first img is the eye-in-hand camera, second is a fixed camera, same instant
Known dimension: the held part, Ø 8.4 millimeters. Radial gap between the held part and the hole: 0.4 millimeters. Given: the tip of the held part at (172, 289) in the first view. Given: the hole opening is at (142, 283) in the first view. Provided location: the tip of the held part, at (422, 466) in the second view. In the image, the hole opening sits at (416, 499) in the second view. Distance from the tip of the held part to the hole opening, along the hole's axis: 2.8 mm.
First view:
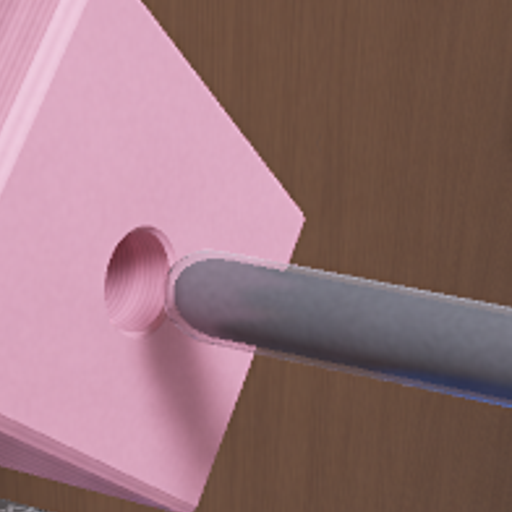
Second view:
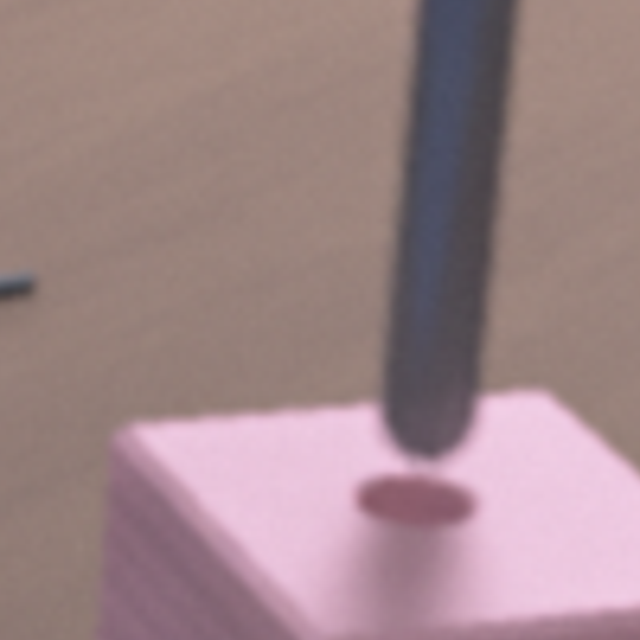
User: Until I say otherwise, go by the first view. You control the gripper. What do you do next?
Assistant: It's lined up and straight, so push it straight in.
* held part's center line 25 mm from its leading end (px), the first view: (428, 340)
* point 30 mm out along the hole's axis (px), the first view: (451, 357)
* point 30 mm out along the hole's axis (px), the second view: (449, 127)
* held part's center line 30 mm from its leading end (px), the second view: (460, 88)
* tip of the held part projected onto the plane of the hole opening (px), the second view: (419, 500)
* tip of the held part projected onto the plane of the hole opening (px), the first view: (145, 282)
